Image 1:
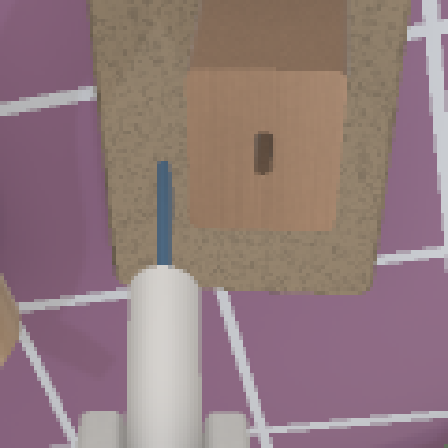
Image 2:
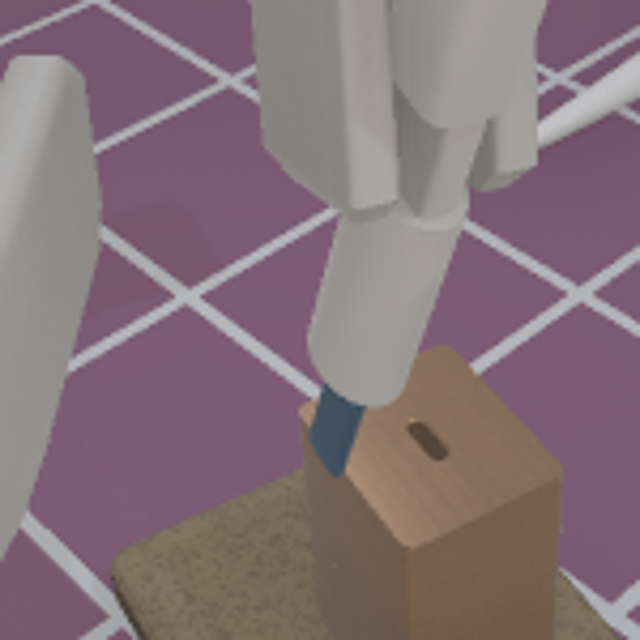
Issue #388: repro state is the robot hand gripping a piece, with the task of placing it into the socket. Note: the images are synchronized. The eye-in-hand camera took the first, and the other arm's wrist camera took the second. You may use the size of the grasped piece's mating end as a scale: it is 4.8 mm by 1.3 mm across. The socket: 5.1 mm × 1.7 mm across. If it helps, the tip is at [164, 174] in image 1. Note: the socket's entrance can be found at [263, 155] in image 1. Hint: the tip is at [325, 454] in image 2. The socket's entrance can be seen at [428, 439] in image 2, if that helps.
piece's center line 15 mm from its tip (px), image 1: [164, 300]
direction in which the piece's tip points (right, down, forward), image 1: [0.01, -0.92, 0.40]
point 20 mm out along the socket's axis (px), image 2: [423, 259]
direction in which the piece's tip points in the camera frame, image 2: [-0.21, 0.67, 0.71]
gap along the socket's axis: 3.7 mm
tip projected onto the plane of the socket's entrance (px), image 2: [328, 485]
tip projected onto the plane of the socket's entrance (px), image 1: [168, 152]

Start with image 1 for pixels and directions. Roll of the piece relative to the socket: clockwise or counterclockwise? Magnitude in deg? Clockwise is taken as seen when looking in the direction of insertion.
2° counterclockwise

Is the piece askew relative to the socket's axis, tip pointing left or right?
left

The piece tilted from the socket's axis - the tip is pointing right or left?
left

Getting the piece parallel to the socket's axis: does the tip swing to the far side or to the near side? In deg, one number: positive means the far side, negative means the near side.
16

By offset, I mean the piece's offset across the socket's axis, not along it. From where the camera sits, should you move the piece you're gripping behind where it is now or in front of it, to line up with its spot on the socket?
In front

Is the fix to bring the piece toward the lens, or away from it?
Toward the lens, 1.3 mm.

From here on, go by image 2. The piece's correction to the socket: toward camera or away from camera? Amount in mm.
Away from camera, 4.7 mm.

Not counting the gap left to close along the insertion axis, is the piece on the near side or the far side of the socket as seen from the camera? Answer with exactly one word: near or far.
near
